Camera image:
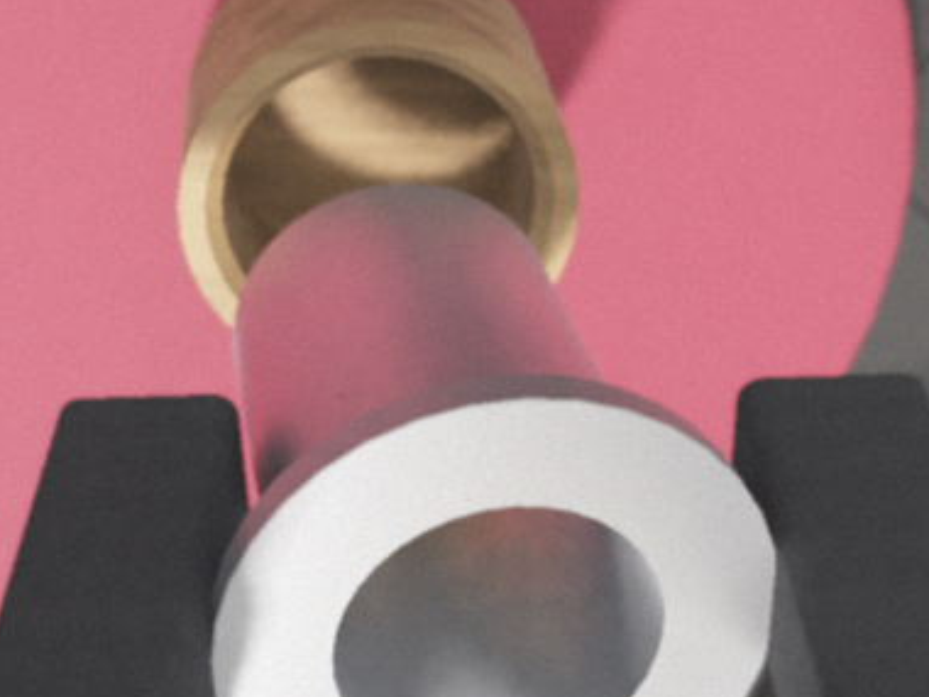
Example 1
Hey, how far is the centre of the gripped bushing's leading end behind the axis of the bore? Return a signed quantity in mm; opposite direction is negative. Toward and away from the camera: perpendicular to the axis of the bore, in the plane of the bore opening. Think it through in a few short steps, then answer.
Leading end at (393, 331), bore at (380, 212)
Gap along the axis ≈ 7.6 mm
Pushed straight in, it lands at (383, 265)
Its miss has a component of 53.4 px away from the viewer
Scale that way ≈ 15.0 px/mm
Offset = 53.4 / 15.0 = 3.6 mm
=> 3.6
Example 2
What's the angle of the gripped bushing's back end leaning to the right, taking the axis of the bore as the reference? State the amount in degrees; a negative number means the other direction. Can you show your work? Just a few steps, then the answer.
Leading end at (393, 331)
20 mm back along its center line: (466, 547)
If it were straight, that would be at (427, 556)
The difference has a component of 40.7 px to the right
At about 21.9 px/mm, that's 40.7 / 21.9 = 1.9 mm
Its back end leans asin(1.9 / 20) = 5° that way, so its leading end points to the left
=> 5
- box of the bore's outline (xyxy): [222, 63, 538, 346]
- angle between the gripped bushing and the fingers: 10°
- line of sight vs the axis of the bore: 27°
